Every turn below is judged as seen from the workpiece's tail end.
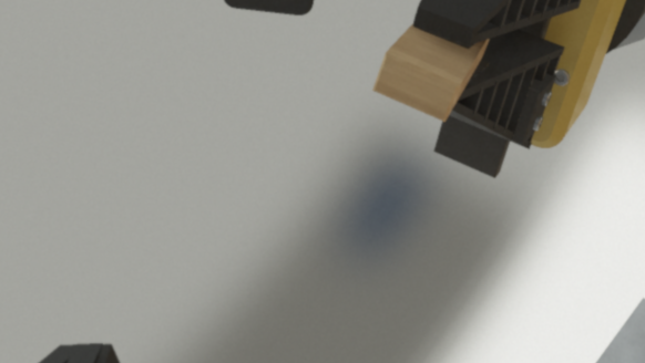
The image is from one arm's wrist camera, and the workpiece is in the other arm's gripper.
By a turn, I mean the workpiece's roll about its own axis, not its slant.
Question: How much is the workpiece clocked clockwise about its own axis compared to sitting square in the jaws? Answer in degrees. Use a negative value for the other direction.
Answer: -5
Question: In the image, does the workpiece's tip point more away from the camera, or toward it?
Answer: toward
